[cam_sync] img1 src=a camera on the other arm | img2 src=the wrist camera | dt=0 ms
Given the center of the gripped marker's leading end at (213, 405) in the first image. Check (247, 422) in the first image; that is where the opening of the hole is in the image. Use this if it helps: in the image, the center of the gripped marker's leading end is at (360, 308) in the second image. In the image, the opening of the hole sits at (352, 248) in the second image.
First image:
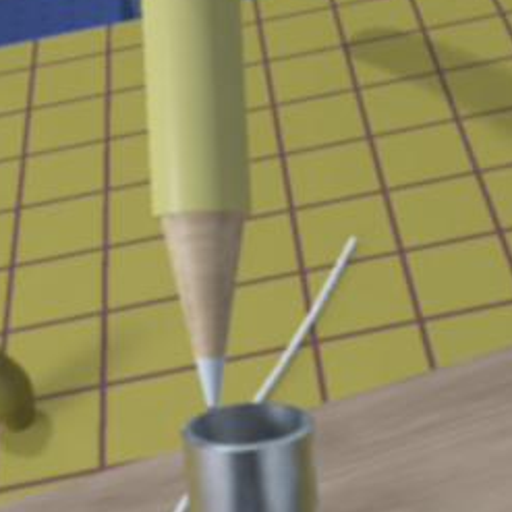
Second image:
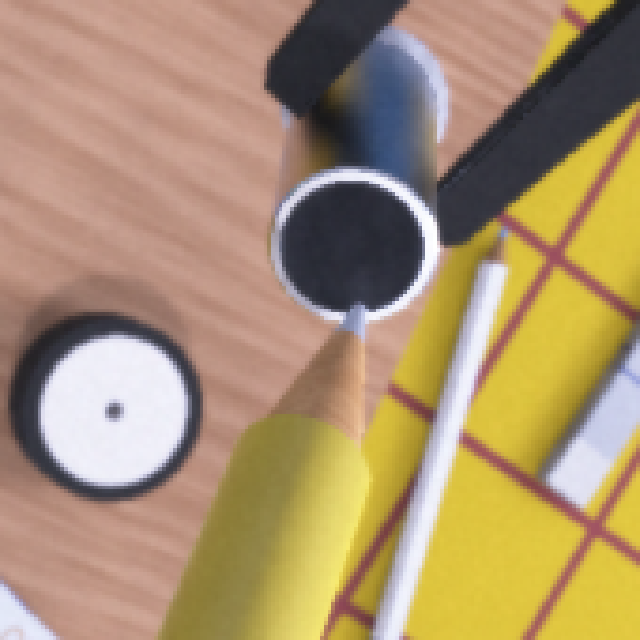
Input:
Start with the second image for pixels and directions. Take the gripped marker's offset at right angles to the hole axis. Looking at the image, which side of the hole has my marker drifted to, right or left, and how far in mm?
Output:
Right, 1.3 mm
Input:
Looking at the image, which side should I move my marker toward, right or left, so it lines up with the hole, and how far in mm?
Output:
Left, 1.3 mm
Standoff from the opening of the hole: 1.3 mm
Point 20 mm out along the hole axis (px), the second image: (345, 328)
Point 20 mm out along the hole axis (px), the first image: (236, 280)
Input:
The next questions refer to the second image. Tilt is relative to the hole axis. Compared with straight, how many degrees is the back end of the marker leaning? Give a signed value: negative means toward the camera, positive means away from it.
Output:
+13°
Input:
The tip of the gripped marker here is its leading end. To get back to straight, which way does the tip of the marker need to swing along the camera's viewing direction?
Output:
Away from the camera
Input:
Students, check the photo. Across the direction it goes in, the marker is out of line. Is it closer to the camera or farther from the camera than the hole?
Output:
Farther
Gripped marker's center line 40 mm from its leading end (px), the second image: (266, 562)
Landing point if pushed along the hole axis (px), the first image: (214, 414)
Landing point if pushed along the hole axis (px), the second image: (360, 303)
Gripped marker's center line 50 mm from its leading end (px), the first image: (194, 50)
